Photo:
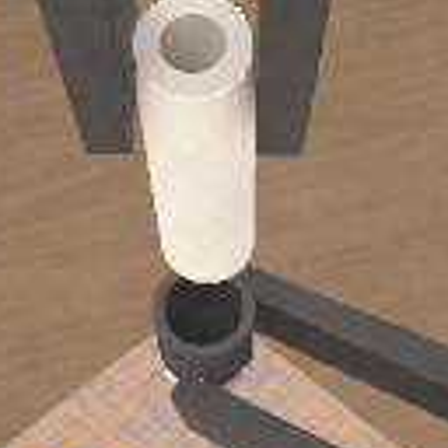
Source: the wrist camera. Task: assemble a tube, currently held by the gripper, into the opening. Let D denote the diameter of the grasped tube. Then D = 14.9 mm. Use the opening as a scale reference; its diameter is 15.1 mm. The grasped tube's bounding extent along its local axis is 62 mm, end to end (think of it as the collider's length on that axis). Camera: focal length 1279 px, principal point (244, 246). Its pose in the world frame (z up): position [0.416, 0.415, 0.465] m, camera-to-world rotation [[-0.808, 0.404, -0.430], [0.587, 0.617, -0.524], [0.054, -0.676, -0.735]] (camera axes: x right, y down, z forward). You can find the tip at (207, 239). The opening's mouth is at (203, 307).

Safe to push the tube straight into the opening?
Not yet. Swing the tube's back end 3° away from the viewer, pivoting on its tip. Shift the tube 0.15 cm to the left and 0.18 cm away from the viewer. Then guide it straight in.
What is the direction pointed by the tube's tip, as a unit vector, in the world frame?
[-0.25, -0.26, -0.93]
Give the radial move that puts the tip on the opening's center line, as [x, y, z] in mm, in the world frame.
[0.4, -2.3, 0.5]
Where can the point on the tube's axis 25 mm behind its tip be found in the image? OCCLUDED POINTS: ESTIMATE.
(202, 175)
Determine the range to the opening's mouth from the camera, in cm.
24.0 cm
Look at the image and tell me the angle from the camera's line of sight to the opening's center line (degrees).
22°
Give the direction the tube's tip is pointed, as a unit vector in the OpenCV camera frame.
[0.00, 0.37, 0.93]
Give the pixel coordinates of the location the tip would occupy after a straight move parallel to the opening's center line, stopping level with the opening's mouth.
(212, 316)
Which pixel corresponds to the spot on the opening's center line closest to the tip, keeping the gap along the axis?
(197, 229)
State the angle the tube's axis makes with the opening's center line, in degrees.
3°
